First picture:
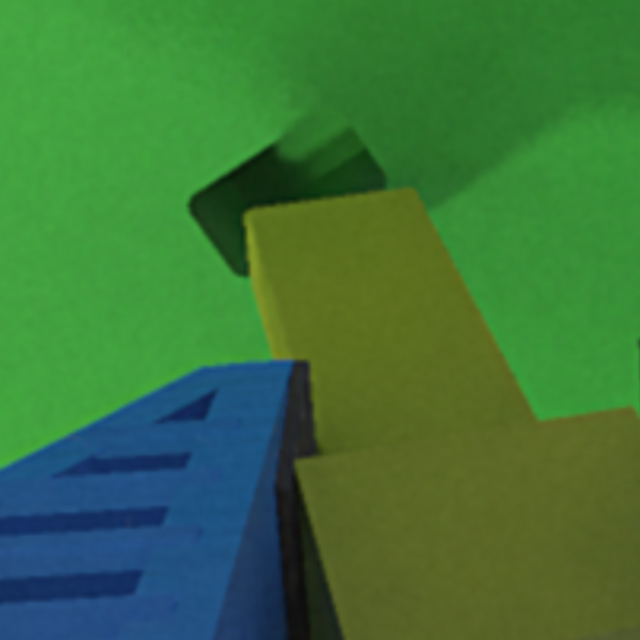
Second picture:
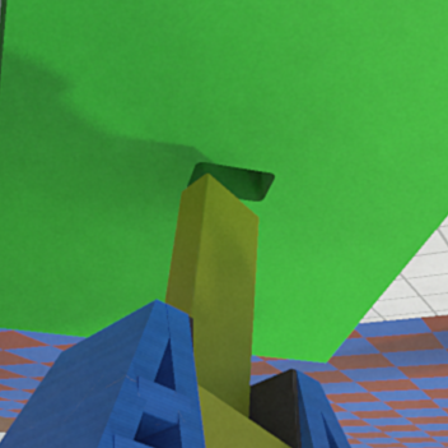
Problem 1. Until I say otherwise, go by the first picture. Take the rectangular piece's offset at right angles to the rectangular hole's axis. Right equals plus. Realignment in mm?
-3.8 mm
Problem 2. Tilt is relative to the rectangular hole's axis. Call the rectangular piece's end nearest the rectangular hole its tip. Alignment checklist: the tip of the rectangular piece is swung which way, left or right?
left
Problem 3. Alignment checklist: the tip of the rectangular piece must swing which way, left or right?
right
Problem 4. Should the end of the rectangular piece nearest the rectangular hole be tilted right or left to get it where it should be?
right
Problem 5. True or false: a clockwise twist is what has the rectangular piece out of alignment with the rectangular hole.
True
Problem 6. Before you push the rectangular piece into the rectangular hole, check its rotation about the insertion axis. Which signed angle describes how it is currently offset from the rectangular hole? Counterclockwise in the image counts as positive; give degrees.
-30°
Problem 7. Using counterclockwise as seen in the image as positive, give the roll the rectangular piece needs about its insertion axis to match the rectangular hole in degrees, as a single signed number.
30
